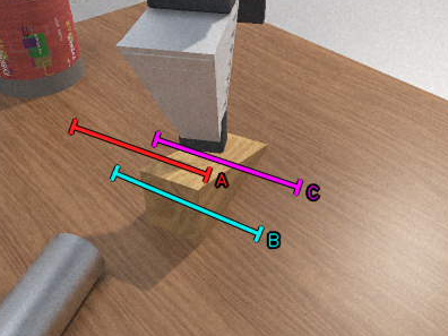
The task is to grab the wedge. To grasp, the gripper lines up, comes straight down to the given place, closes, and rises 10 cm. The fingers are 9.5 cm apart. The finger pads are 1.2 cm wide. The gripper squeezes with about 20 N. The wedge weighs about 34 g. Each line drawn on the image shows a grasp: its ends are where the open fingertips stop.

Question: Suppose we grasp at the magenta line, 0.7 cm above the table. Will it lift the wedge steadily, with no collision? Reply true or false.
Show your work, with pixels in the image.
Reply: Open fingertips: (156, 139) and (298, 187)
Way in: clear.
The fingers overlap it by 1.1 cm from their tips.
Width at the pads: 3.1 cm
Once gripped, the pads press on it head-on.
Weight: about 34 g
Center of mass: (202, 178), 2.4 cm horizontally from the middle of where it's gripped
The pads can hold that.
Answer: true
